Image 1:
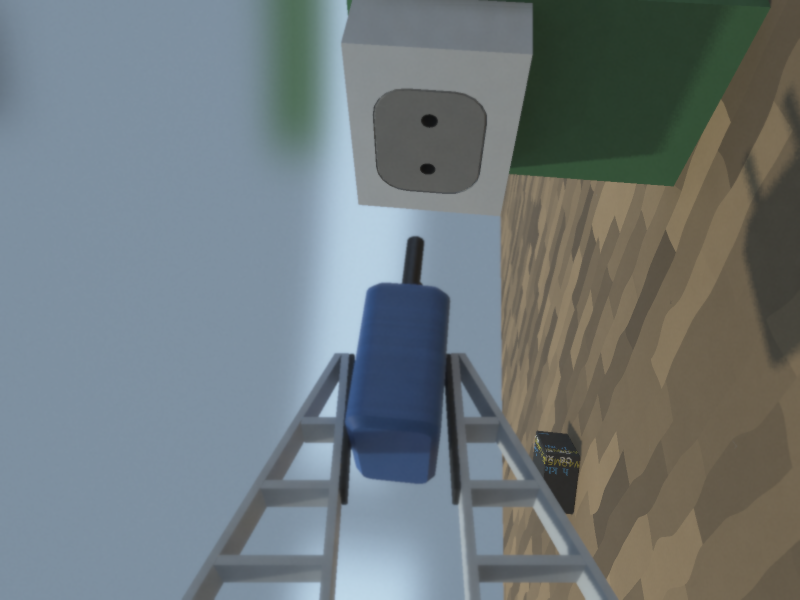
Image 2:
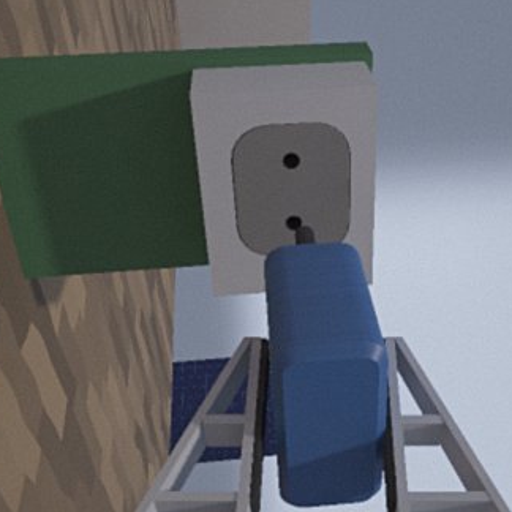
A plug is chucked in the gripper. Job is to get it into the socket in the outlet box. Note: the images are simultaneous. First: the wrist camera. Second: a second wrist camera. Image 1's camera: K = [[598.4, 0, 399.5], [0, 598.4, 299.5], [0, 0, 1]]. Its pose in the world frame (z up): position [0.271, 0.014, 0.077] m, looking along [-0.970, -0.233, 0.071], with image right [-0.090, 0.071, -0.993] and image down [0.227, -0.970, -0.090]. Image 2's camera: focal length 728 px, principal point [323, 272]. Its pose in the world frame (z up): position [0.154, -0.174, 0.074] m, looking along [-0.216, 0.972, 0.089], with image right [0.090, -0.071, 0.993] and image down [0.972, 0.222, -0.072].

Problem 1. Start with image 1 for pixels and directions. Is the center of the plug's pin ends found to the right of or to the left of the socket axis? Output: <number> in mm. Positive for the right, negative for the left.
0.4
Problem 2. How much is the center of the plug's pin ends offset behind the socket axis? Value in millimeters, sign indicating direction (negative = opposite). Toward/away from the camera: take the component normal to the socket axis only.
1.2
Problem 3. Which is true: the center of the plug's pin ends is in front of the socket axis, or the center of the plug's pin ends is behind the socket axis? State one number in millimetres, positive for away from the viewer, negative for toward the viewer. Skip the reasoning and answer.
1.2
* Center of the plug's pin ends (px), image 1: [415, 262]
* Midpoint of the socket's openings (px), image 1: [428, 146]
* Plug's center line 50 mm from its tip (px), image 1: [394, 448]
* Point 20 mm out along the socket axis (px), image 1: [422, 197]
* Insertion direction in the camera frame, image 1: [0.11, -0.84, 0.52]
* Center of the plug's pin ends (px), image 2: [305, 269]
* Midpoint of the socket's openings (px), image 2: [292, 192]
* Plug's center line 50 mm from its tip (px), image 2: [330, 428]
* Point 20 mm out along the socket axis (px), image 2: [298, 227]
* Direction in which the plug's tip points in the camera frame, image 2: [-0.11, -0.55, 0.83]
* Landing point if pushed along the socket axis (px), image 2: [291, 188]
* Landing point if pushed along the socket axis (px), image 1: [429, 149]
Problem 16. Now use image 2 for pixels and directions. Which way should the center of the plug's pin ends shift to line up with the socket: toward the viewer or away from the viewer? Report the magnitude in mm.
Away, 1.3 mm
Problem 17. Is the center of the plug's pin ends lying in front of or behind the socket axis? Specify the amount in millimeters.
In front, 1.3 mm
